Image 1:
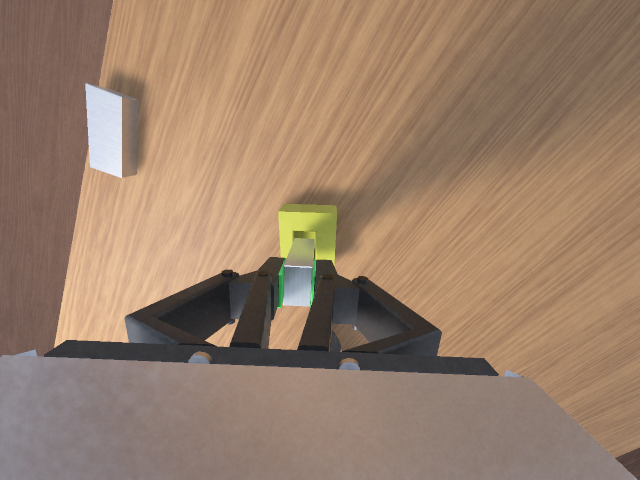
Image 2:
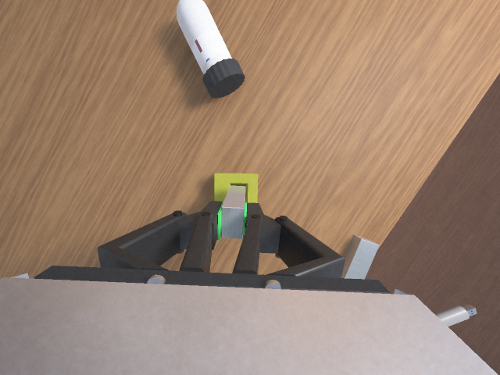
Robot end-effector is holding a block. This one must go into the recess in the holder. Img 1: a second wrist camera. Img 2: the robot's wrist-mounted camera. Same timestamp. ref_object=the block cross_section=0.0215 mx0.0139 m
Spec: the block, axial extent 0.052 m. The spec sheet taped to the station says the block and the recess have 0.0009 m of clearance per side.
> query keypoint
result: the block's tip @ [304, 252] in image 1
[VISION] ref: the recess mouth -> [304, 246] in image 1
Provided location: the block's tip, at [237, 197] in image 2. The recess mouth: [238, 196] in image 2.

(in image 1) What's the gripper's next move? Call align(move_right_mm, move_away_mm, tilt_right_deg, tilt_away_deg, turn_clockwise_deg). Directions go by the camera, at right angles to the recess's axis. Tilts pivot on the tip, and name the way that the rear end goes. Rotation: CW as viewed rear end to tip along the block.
align(-0.6, -0.5, -1, 10, -2)
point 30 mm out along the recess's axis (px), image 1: [299, 267]
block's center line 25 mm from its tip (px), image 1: [301, 266]
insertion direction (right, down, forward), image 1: [0.04, -0.41, 0.91]
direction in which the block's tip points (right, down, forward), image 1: [0.00, -0.26, 0.96]
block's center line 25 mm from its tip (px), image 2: [235, 207]
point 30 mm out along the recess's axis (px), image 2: [237, 202]
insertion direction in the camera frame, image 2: [-0.05, -0.10, 0.99]
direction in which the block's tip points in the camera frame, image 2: [0.00, -0.26, 0.96]
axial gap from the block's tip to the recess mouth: 9 mm
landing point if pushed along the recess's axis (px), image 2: [237, 195]
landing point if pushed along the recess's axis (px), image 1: [305, 247]

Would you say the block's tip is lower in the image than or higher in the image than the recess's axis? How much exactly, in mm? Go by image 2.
1 mm higher
